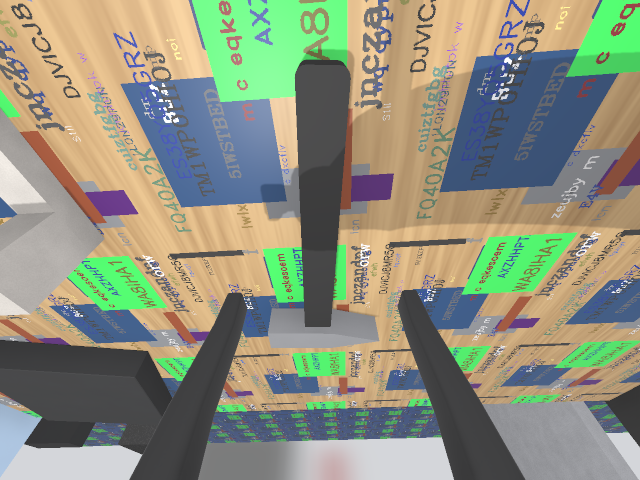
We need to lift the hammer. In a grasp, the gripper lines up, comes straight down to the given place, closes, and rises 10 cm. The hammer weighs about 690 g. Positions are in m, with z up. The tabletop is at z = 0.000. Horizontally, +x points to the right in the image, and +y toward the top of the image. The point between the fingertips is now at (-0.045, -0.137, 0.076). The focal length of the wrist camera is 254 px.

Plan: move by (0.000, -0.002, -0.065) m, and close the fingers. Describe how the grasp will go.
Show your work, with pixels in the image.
Open fingertips: (264, 231) and (378, 229)
Their height above the table: 0.011 m
Way in: clear.
The fingers overlap it by 0.011 m from their tips.
Width at the pads: 0.026 m
Once gripped, the pads press on it head-on.
Weight: about 690 g
Center of mass: (314, 320), 0.117 m horizontally from the middle of where it's gripped
That's more twist than the pads can resist.
Answer: It swings in the fingers, since they grip too far from its center of mass.
